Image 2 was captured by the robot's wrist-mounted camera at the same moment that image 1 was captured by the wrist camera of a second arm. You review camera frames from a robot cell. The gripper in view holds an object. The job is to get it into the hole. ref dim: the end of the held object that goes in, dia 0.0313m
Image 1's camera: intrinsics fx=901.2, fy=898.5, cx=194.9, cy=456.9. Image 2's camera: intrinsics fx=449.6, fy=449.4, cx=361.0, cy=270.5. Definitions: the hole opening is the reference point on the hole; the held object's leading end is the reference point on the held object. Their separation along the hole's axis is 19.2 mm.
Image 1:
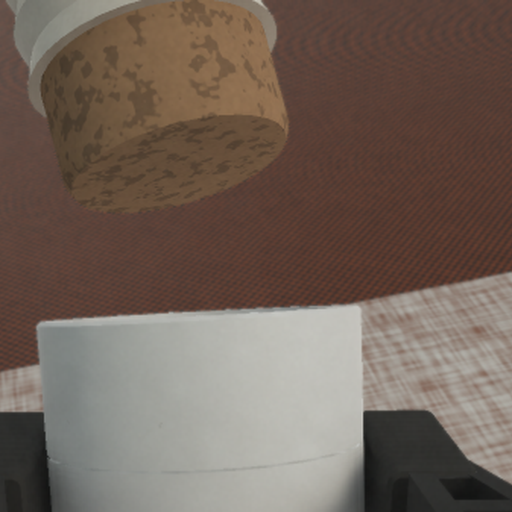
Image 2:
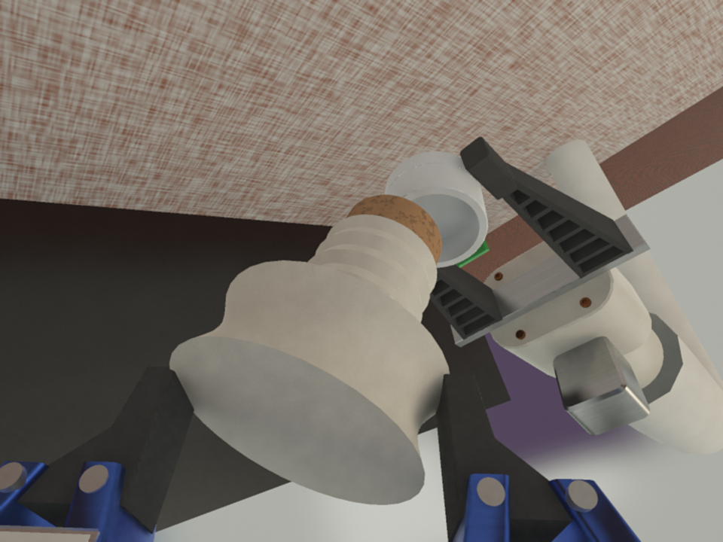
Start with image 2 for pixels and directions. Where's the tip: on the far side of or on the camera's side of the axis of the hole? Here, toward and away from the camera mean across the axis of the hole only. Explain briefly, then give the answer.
Image 2: tip at [394, 235], hole at [434, 230]
Image 1: tip at [179, 168], hole at [198, 313]
Let g be the gap along the axis, d the offset away from image 2's camera, and s the offset to the right in image 2
s ≈ -13.6 mm
In image 2 it looks 0.4 mm out along the axis: 0.63 g + 0.78 d + 0.05 s = 0.4
In image 1 it looks 19.5 mm out along the axis: 1.0 g - 0.01 d - 0.01 s = 19.5
Solving: g = 19.2 mm, d = -14.1 mm
So: Camera's side
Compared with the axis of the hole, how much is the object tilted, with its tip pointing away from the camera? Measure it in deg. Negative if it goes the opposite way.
+2
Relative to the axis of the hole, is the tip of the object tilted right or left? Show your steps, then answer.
Tip at [394, 235]
50 mm back along its center line: [328, 358]
If it were straight, that would be at [389, 370]
The difference has a component of 60.7 px left
At about 4.19 px/mm, that's 60.7 / 4.19 = 14.5 mm
Its back end leans asin(14.5 / 50) = 17° that way, so its tip points right
So: Right
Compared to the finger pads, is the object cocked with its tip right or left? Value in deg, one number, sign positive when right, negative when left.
+19
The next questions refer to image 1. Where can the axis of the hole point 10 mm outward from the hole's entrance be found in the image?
[193, 226]
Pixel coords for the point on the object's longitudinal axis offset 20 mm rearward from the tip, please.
[142, 29]
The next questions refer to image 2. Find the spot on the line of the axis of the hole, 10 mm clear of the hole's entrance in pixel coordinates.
[435, 248]
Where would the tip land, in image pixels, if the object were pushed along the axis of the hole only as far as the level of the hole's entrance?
[395, 200]
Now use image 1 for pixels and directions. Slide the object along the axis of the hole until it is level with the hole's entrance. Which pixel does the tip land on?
[187, 312]
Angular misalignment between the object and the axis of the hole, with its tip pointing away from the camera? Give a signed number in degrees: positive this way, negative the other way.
-13
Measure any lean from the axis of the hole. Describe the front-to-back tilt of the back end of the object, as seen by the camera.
Leaning away from the camera
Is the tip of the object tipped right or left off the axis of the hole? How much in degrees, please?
Right, 12°
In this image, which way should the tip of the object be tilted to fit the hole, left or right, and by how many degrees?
Left, 12 degrees
